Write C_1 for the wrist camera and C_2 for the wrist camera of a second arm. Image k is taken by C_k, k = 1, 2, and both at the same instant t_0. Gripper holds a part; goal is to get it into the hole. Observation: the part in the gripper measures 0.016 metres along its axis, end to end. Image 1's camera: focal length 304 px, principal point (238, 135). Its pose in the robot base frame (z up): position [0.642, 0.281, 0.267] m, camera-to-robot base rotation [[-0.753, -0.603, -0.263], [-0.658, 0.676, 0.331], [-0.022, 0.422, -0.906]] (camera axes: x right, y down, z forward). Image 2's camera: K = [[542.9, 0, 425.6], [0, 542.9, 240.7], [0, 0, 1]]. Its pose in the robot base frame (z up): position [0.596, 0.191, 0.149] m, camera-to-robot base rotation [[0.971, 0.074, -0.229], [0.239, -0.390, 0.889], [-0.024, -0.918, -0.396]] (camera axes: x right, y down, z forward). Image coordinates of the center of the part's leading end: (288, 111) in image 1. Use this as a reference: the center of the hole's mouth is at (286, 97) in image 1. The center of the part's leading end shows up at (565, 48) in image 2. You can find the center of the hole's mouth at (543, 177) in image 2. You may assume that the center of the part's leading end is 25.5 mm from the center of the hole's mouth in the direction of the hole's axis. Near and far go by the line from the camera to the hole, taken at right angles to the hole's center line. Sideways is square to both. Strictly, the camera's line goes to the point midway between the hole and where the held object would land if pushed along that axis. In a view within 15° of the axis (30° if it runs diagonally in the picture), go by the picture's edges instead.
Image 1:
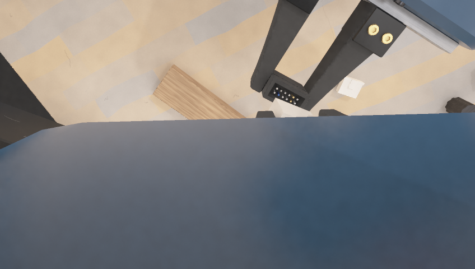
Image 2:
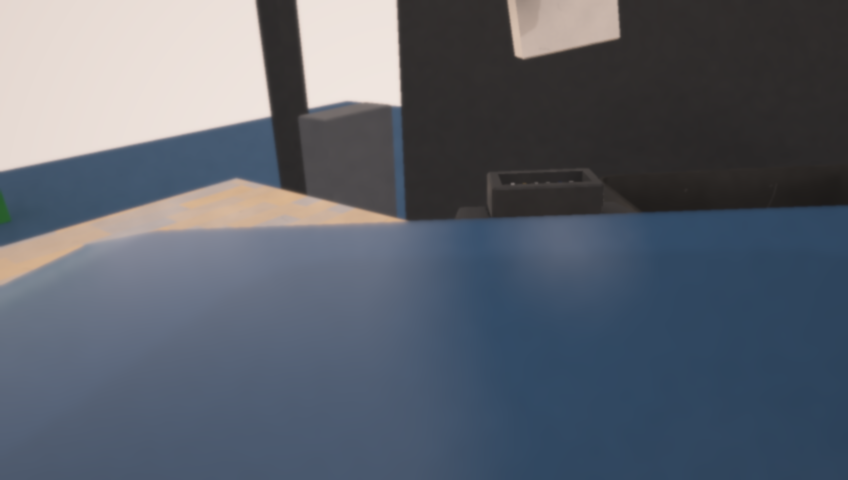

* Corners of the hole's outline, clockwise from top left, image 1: (275, 82), (305, 98), (297, 111), (267, 95)
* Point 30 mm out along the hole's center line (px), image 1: (296, 119)
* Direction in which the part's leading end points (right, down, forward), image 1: [-0.13, -0.51, 0.85]
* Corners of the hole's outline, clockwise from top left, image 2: (497, 174), (582, 170), (592, 181), (501, 184)
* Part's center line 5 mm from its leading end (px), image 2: (562, 20)
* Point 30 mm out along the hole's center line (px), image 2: (550, 23)
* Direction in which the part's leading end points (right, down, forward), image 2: [0.20, 0.91, 0.37]
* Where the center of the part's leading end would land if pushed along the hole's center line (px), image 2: (558, 177)
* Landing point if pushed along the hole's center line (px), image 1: (281, 94)

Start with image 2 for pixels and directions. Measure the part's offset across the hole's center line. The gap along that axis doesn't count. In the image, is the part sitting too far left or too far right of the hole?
Right

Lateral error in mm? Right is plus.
3 mm

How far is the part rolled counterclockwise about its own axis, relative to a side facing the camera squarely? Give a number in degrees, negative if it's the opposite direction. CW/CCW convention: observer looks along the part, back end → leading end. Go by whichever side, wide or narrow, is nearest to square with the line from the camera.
15

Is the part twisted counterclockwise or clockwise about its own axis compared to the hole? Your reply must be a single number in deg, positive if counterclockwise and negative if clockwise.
3

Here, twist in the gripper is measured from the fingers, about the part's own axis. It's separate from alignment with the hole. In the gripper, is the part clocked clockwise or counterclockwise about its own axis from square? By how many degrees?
27 degrees clockwise

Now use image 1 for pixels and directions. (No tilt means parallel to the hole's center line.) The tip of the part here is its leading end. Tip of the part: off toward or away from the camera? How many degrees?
Toward, 8°

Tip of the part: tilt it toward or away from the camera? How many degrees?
Away, 8°
